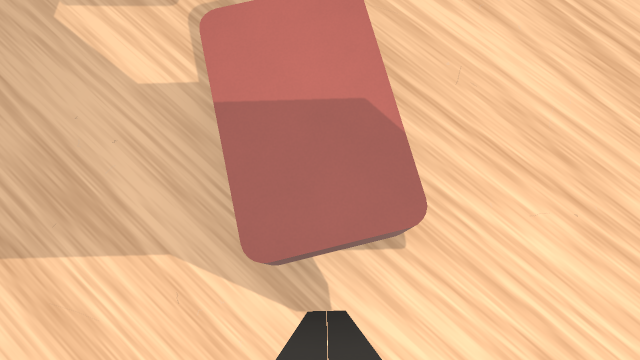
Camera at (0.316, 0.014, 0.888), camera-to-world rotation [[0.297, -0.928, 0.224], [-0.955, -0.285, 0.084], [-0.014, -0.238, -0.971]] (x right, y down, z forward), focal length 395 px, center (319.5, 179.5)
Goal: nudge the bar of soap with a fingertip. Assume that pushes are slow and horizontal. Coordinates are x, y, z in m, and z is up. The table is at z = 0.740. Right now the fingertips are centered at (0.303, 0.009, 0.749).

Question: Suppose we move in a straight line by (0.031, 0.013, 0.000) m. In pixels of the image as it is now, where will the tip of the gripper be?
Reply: (317, 219)

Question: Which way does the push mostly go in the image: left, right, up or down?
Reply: up

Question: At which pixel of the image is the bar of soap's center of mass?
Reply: (307, 124)

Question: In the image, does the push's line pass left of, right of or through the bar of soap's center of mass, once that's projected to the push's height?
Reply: Through it

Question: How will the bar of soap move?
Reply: It slides along with almost no turn.

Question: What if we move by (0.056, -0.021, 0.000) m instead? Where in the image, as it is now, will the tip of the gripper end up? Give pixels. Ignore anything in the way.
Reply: (429, 181)

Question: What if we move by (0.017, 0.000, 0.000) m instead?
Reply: (341, 269)
